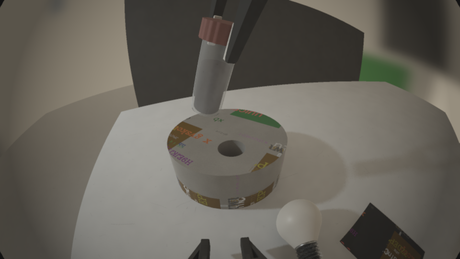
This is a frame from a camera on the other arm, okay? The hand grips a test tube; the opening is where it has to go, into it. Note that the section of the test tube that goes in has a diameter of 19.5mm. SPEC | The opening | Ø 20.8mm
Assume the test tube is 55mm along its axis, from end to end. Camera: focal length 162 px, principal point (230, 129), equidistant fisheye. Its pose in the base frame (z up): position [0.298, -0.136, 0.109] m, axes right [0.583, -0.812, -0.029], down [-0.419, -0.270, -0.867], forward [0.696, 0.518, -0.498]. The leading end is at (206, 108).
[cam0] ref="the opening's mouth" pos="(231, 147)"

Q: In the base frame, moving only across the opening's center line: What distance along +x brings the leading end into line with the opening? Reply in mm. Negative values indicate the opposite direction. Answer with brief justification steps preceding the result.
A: Move right ≈ 15.7 mm, along [0.65, -0.76, 0.00]
Move farther from the camera ≈ -1.6 mm, along [0.76, 0.65, 0.00]
x: 15.7 × 0.65 + -1.6 × 0.76 = 9.0 mm
=> 9.0
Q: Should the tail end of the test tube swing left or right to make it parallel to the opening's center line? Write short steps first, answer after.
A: Leading end at (206, 108)
50 mm back along its center line: (224, 30)
If it were straight, that would be at (200, 28)
The difference has a component of 24.5 px right
At about 1.87 px/mm, that's 24.5 / 1.87 = 13.1 mm
Its tail end leans asin(13.1 / 50) = 15° that way, so its leading end points left
=> Left
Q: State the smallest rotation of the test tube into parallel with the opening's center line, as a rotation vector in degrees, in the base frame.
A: [-20, 0, 0]
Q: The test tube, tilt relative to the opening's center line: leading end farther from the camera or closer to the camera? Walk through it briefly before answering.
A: If it were straight, the test tube would be seen about 68° from end-on
It's seen about 55° from end-on
Its tail end leans 68 - 55 = 13° closer to the camera, so its leading end points farther from the camera
=> Farther
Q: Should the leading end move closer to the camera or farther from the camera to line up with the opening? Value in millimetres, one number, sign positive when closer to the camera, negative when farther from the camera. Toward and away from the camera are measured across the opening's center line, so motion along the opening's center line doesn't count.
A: 1.6
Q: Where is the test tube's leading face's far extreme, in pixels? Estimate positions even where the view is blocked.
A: (207, 100)
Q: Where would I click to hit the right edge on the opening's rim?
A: (245, 146)
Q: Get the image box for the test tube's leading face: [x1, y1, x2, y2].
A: [192, 100, 219, 116]
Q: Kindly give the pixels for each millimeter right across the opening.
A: 1.4
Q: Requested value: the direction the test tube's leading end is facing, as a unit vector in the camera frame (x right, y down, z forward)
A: [-0.25, 0.72, 0.65]
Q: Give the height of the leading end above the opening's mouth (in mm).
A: 31.9 mm
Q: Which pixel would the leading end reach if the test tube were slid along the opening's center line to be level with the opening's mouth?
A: (210, 148)
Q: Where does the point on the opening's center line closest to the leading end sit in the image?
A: (230, 107)
